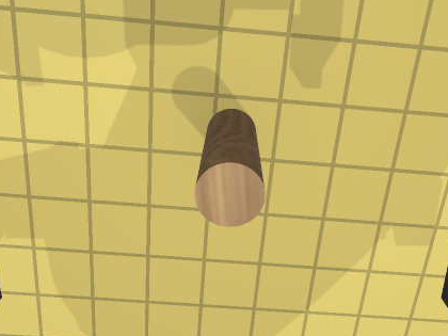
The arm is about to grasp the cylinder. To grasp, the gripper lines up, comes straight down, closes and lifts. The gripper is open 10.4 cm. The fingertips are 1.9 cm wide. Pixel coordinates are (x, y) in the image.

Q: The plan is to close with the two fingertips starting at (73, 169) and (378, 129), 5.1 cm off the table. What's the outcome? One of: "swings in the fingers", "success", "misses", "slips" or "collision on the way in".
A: success
